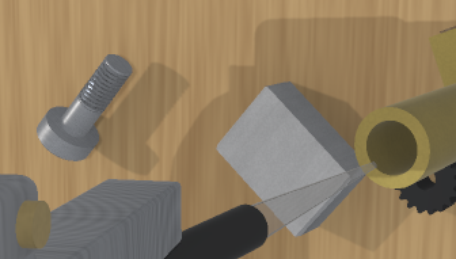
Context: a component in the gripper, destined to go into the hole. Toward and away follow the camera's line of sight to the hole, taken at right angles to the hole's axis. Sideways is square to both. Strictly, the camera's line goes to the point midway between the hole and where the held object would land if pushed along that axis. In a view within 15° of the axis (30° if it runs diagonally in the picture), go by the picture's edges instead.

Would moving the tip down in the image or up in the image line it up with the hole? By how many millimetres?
1.9 mm up
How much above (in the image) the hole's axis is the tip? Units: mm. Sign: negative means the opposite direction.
-1.9
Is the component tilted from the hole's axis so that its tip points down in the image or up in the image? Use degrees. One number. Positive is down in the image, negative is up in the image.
-1.2
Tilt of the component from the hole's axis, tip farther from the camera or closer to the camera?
Closer
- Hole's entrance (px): (391, 148)
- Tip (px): (374, 165)
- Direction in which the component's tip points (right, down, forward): [0.39, -0.19, 0.90]
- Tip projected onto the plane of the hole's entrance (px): (394, 156)
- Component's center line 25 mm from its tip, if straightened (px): (318, 189)
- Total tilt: 2.0 degrees
